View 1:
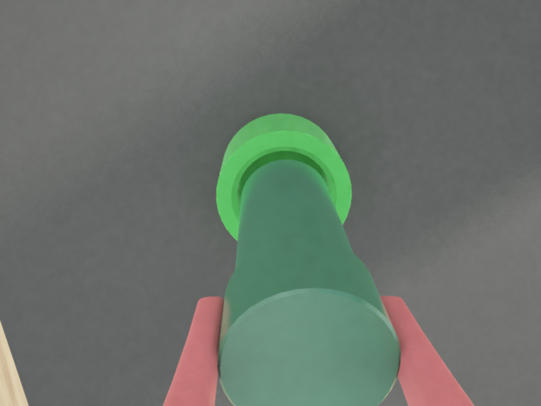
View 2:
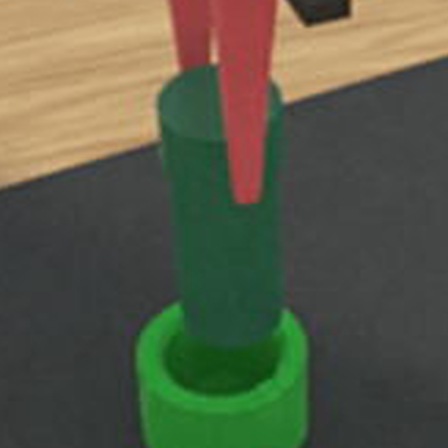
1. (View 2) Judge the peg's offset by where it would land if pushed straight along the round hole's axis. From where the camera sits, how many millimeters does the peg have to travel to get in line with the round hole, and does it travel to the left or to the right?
3.1 mm, to the left
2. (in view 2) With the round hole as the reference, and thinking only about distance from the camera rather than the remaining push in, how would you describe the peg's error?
Further from the camera than the target
